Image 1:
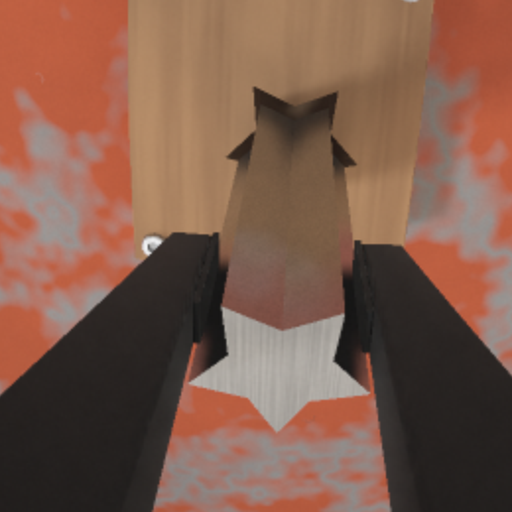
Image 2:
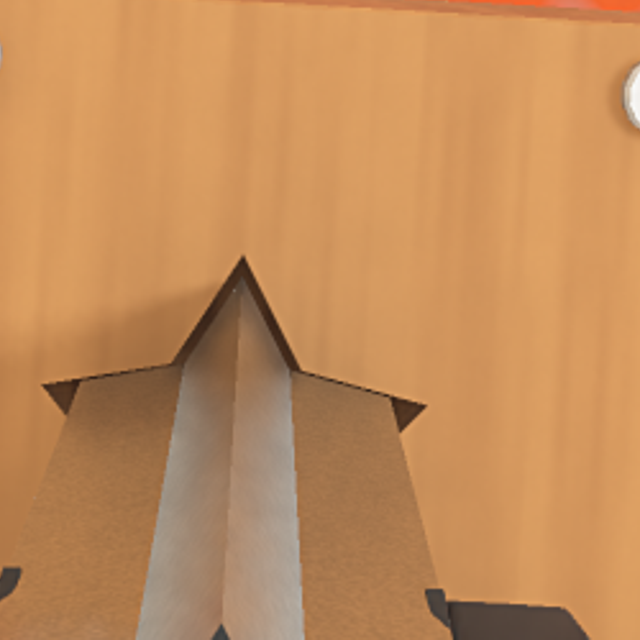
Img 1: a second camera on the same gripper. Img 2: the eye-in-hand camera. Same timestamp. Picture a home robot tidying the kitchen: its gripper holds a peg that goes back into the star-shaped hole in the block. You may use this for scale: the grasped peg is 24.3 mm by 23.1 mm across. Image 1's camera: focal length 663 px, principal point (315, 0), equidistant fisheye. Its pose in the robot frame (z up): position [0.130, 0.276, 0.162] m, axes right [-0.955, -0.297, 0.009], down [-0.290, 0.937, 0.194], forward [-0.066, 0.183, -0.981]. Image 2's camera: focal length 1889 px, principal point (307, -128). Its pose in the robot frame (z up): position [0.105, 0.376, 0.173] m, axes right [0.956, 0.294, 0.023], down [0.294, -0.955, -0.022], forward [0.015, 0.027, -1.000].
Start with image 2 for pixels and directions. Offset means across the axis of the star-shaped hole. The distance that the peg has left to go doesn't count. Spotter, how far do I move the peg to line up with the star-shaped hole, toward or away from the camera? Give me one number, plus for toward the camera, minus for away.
-1 mm
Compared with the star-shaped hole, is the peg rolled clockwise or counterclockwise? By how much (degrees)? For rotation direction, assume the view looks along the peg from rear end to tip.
0°
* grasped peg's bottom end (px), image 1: (292, 148)
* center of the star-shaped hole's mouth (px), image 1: (292, 142)
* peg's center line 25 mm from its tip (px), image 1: (289, 201)
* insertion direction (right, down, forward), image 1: [-0.01, -0.19, 0.98]
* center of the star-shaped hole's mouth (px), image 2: (230, 458)
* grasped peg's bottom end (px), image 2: (232, 439)
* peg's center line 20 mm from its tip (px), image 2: (227, 521)
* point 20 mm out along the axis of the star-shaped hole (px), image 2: (225, 543)
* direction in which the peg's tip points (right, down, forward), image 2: [-0.02, 0.02, 1.00]
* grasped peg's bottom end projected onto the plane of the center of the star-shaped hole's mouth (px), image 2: (232, 439)
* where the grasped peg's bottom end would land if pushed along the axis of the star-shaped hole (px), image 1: (292, 148)
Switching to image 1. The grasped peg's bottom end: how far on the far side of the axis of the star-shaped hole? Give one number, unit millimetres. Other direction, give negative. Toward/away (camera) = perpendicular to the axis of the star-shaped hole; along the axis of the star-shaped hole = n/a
1
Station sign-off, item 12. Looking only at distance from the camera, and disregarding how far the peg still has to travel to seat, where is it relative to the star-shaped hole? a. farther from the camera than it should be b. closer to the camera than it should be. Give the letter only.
a
